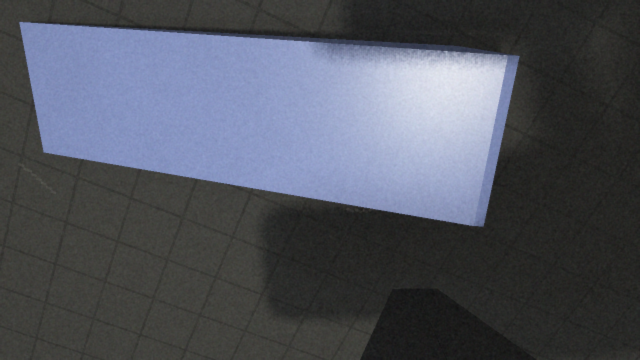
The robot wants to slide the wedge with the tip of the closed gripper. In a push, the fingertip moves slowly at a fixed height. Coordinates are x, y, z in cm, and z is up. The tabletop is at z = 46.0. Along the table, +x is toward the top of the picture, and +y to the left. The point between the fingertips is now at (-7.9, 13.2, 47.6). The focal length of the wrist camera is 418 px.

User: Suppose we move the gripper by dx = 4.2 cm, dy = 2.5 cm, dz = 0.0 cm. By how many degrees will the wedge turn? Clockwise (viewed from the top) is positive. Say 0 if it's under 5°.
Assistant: -7
